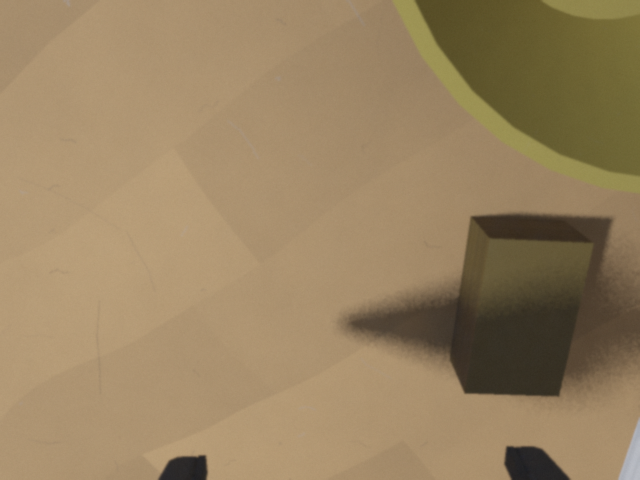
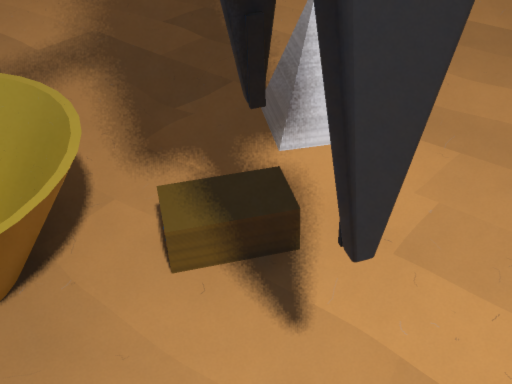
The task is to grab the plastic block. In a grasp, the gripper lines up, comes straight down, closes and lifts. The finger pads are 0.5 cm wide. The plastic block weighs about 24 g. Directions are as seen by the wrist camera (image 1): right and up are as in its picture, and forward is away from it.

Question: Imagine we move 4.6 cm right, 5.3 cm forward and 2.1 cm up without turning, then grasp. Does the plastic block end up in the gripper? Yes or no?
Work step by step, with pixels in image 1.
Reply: Open fingertips: (394, 328) and (603, 323)
Their height above the table: 0.9 cm
Way in: clear.
The fingers overlap it by 1.1 cm from their tips.
Width at the pads: 2.8 cm
Once gripped, the pads press on it about 5° from head-on.
Weight: about 24 g
Center of mass: (514, 306), 0.7 cm horizontally from the middle of where it's gripped
The pads can hold that.
Answer: Yes
